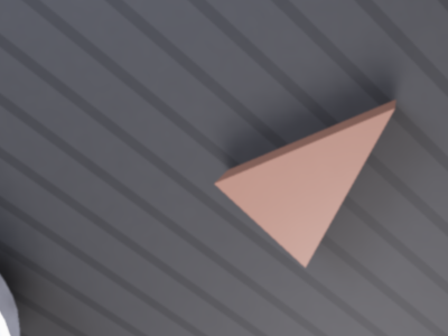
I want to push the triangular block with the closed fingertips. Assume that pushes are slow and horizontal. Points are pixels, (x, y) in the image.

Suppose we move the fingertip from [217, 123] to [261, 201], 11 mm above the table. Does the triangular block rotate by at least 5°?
Yes.

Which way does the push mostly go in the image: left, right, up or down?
down
